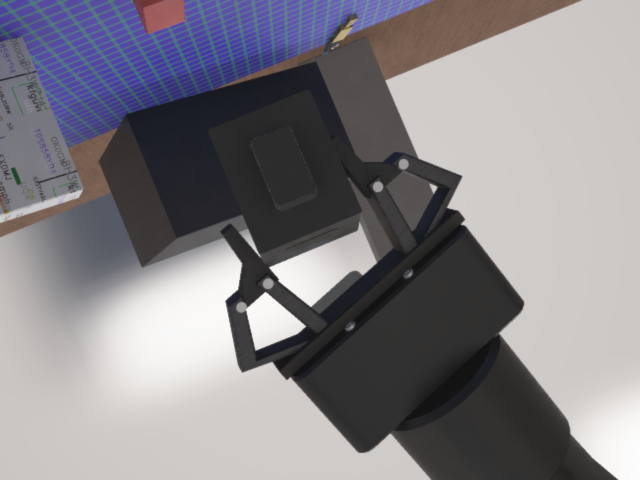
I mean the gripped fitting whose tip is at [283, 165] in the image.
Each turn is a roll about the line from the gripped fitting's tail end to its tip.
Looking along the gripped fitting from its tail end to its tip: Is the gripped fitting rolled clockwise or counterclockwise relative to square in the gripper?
counterclockwise
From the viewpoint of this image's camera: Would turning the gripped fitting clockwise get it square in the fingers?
no
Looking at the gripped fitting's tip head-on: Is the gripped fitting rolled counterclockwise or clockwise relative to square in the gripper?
clockwise
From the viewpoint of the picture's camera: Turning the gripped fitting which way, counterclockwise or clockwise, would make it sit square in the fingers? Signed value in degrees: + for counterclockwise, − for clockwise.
19.0
